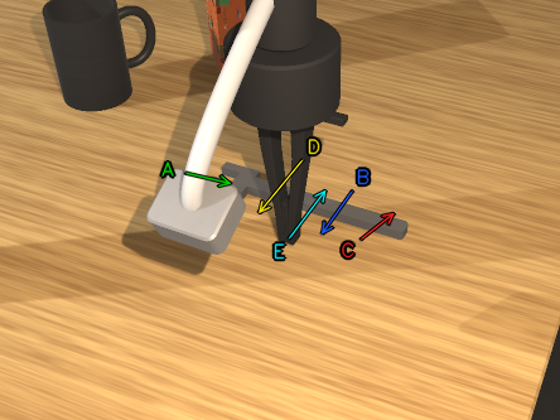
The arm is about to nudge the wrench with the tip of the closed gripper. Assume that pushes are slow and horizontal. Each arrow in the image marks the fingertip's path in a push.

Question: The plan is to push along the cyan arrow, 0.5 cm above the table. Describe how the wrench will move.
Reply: It slides, and turns counterclockwise by about 20° (seen from above).
